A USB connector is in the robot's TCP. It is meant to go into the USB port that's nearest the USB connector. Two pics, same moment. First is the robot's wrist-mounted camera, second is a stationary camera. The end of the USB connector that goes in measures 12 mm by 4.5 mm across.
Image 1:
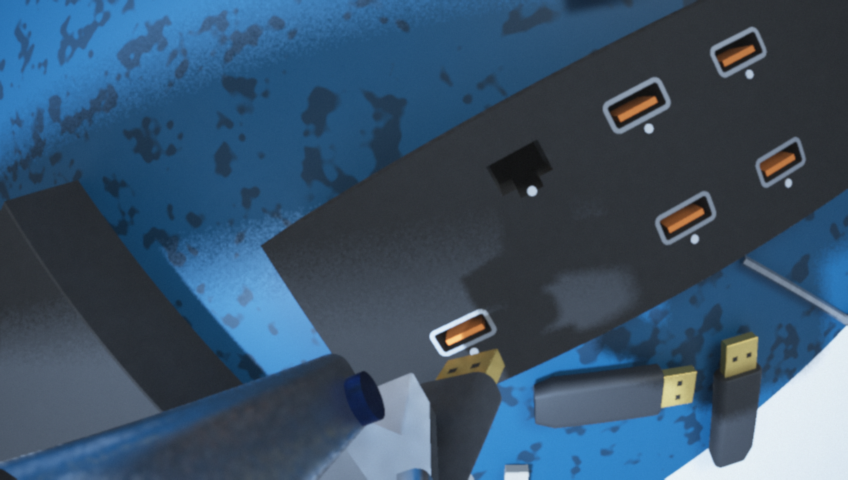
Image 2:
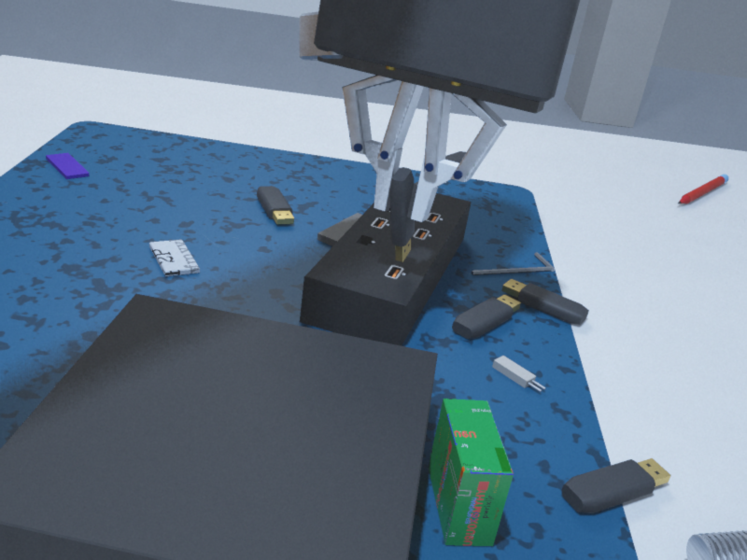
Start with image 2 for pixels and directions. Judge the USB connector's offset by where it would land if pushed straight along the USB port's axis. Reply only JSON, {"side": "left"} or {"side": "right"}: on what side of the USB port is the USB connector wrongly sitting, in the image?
{"side": "right"}
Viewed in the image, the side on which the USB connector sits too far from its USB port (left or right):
Right
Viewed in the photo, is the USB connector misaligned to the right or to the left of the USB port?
Right
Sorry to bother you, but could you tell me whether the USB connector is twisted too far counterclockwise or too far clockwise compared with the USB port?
Clockwise
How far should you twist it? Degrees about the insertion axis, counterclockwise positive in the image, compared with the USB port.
+4.7
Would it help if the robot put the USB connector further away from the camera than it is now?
No
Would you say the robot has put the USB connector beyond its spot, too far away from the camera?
Yes
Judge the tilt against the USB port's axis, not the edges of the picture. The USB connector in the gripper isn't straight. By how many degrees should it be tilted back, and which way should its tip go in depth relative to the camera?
12.6°, tip toward the camera
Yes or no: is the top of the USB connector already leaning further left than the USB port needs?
yes
